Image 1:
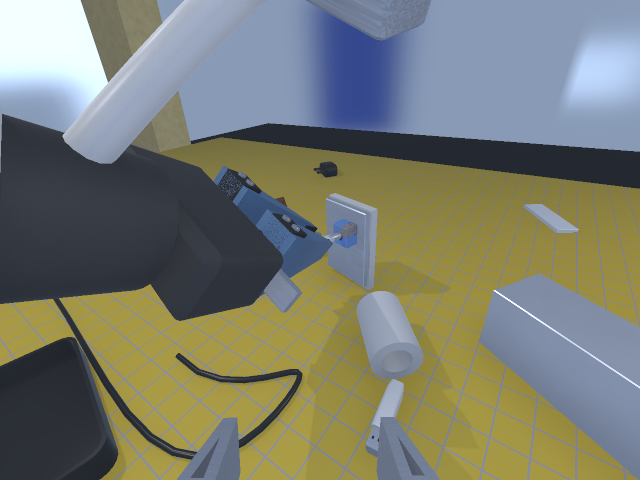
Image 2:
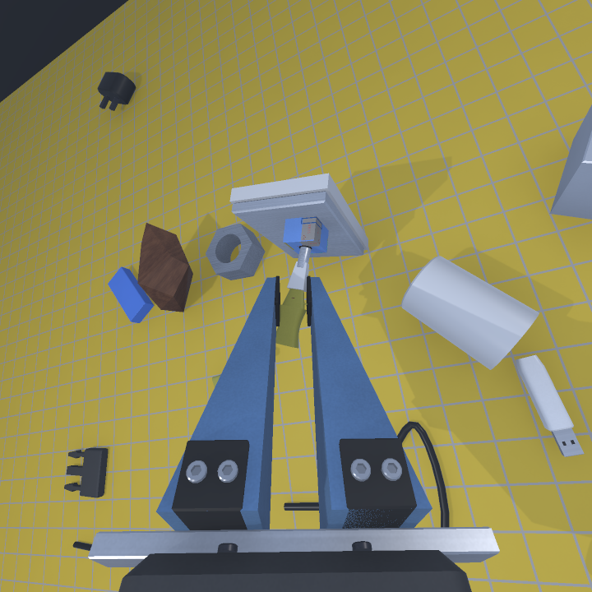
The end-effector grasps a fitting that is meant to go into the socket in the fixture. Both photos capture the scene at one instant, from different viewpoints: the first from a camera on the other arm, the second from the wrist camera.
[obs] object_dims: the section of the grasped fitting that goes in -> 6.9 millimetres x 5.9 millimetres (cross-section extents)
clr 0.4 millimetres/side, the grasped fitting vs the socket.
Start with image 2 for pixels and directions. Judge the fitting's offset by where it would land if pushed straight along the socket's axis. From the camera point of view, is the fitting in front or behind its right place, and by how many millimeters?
In front, 2 mm
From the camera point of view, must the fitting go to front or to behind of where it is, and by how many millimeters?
To behind, 2 mm
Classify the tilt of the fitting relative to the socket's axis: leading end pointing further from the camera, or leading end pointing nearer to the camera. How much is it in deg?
5 deg nearer
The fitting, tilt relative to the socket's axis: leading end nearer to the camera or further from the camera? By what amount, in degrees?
5 deg nearer
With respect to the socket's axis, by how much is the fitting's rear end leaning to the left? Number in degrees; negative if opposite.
6
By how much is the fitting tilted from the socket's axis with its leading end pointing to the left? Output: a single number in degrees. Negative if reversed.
-6
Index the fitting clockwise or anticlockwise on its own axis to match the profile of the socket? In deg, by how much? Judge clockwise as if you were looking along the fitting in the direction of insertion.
Hard to tell from this view: probably between 8 deg clockwise and 30 deg anticlockwise. A closer look or another angle would help.
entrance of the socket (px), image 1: [339, 235]
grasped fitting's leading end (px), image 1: [339, 235]
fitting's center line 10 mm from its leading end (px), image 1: [330, 238]
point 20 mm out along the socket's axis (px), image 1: [323, 243]
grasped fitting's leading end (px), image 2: [305, 248]
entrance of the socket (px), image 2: [305, 247]
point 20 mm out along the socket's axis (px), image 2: [301, 283]
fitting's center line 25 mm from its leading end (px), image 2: [296, 292]
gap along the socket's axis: 1 mm
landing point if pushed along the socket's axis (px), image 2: [306, 246]
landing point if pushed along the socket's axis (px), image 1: [340, 234]
